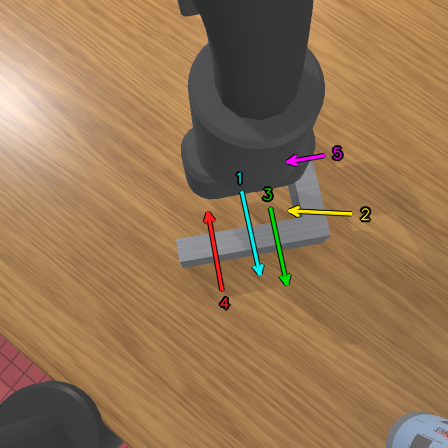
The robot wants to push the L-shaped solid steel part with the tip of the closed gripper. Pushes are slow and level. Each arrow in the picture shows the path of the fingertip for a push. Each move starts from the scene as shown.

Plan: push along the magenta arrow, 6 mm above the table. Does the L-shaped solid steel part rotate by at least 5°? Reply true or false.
true

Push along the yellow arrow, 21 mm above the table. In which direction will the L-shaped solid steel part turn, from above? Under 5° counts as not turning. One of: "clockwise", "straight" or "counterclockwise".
straight

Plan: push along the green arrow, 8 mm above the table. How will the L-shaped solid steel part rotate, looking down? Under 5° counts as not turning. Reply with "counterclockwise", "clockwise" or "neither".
neither
